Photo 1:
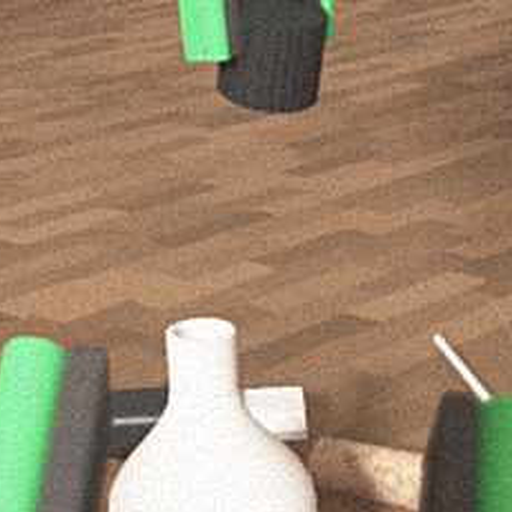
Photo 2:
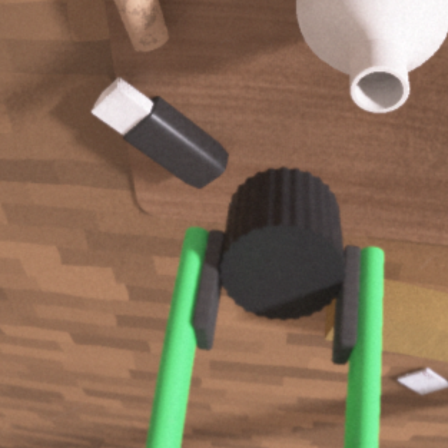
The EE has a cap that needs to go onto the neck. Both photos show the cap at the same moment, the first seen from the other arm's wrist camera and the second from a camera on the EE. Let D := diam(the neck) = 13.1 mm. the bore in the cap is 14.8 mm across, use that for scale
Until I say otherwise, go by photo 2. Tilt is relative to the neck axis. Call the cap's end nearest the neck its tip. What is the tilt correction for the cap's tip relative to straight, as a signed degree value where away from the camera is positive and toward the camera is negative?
-14°
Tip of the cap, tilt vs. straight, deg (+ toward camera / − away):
-14°
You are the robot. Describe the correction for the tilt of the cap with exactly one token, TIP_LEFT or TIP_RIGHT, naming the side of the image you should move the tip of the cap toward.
TIP_RIGHT
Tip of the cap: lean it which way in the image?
Right
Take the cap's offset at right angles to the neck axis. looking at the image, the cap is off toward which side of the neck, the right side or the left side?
the left side
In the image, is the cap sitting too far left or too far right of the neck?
Left
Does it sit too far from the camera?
No.
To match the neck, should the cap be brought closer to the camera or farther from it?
Farther
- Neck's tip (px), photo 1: (200, 329)
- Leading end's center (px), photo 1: (267, 91)
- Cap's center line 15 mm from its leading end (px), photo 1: (276, 11)
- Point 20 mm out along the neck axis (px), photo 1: (193, 226)
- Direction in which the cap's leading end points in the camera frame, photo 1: [-0.14, 0.77, 0.63]
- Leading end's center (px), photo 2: (283, 214)
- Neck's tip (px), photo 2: (379, 90)
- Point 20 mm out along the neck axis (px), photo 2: (382, 151)
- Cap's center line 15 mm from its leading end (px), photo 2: (282, 273)
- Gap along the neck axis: 41.5 mm
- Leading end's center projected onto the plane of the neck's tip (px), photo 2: (298, 71)
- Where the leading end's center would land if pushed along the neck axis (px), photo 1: (276, 307)
